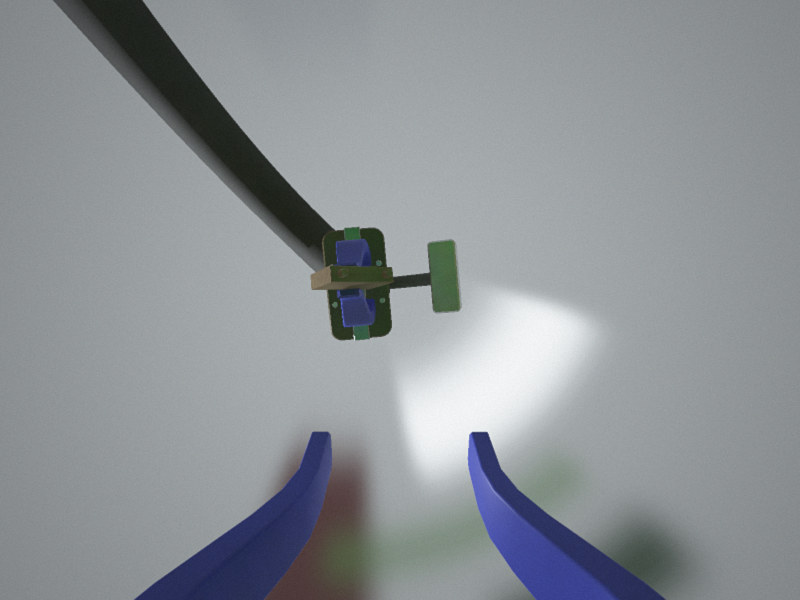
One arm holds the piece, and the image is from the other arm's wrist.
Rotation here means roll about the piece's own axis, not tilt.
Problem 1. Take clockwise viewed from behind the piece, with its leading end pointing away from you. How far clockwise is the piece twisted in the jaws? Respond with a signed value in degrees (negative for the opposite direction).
-4
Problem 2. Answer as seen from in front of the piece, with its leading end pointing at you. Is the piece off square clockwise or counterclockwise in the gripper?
clockwise
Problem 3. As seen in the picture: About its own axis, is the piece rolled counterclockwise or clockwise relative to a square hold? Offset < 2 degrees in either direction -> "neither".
clockwise
